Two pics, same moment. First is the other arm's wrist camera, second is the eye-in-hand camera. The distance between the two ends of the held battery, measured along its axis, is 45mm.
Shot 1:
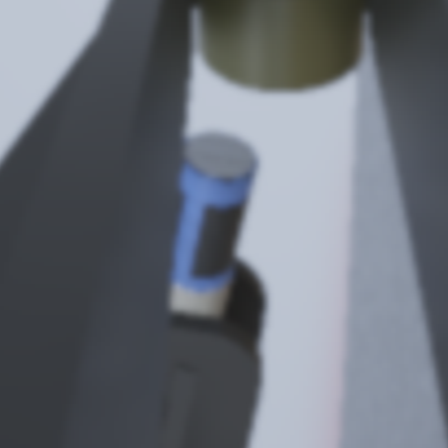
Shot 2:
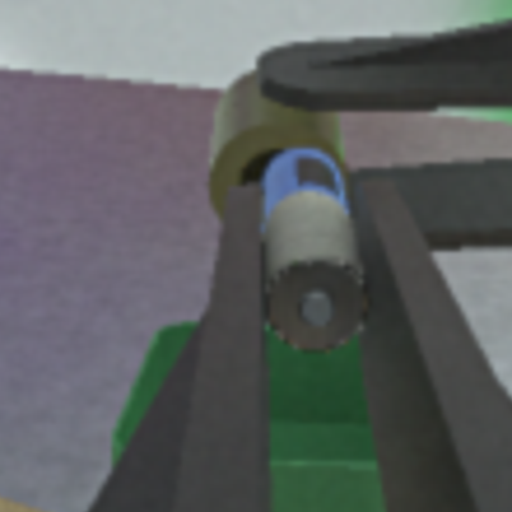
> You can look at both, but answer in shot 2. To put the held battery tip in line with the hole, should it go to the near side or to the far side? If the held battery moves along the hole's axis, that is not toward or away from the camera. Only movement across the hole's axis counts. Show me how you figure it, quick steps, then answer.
Shot 2: leading end at (302, 185), hole at (278, 186)
Shot 1: leading end at (220, 154), hole at (281, 44)
Let g be the gap along the axis, d the offset away from shot 2's camera, and s the offset to the right in shot 2
s ≈ 3.5 mm
In shot 2 it looks -0.1 mm out along the axis: 0.44 g + 0.9 d - 0.02 s = -0.1
In shot 1 it looks 14.5 mm out along the axis: 0.83 g + 0.01 d + 0.55 s = 14.5
Solving: g = 15.2 mm, d = -7.5 mm
Answer: far side
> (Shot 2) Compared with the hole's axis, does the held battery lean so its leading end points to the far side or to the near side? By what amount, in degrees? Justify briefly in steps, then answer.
If it were straight, the held battery would be seen about 26° from end-on
It's seen about 16° from end-on
Its rear end leans 26 - 16 = 10° to the near side, so its leading end points to the far side
Answer: far side, 10 degrees
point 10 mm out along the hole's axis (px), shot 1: (280, 108)
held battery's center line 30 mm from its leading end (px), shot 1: (186, 308)
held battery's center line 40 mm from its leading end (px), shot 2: (315, 291)
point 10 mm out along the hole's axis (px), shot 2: (278, 217)
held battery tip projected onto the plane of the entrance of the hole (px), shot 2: (299, 139)
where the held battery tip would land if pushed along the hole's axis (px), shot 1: (218, 58)
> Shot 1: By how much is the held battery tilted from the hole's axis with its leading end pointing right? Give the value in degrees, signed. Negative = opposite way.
10
